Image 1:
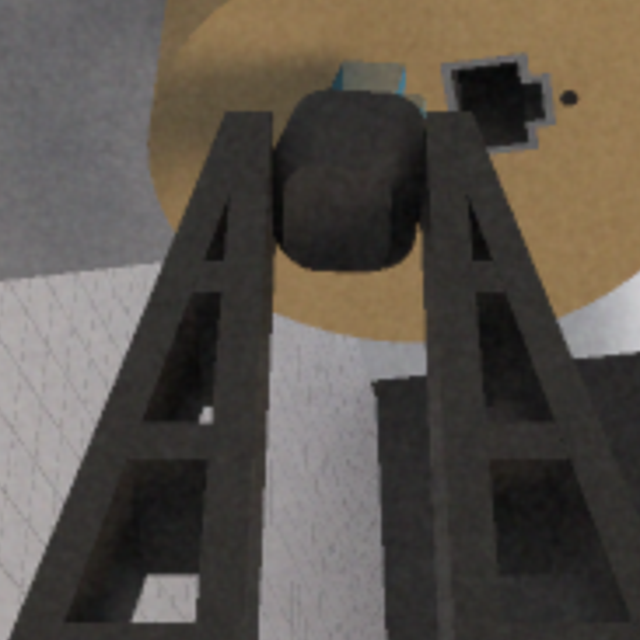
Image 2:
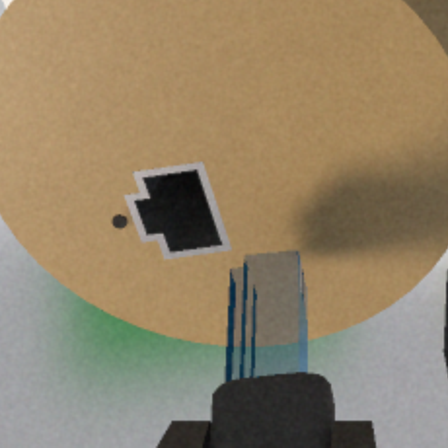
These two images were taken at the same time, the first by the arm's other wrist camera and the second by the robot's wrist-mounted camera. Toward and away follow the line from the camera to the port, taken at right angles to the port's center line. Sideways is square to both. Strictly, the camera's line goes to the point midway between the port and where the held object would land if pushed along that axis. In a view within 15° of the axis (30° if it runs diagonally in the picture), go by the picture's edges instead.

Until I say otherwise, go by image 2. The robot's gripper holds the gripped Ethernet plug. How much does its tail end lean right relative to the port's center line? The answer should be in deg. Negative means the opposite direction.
15

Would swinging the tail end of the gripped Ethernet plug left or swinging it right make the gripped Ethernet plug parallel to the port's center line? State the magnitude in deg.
Left, 15°

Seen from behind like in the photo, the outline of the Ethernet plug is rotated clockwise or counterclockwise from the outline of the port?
clockwise

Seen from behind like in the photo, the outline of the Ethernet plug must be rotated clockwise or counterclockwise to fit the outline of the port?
counterclockwise

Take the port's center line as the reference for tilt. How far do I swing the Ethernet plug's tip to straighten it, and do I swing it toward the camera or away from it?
22°, away from the camera

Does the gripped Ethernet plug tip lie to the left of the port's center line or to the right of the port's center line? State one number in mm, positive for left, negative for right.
-13.9

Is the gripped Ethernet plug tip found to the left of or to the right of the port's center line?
Right
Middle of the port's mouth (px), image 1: [490, 107]
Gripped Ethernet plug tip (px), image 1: [372, 114]
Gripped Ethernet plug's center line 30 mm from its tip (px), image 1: [339, 211]
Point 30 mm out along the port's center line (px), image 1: [511, 312]
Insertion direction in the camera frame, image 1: [0.00, -0.66, 0.75]
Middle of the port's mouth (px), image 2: [183, 211]
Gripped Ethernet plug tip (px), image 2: [276, 271]
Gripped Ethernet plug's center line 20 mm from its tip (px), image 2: [274, 440]
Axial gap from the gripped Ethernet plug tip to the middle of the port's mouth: 6.2 mm
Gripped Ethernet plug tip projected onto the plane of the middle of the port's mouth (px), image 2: [284, 239]
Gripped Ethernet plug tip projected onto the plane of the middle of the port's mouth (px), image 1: [372, 76]

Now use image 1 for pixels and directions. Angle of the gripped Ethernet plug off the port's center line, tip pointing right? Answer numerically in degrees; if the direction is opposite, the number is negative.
4

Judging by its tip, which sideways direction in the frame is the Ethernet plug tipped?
Right
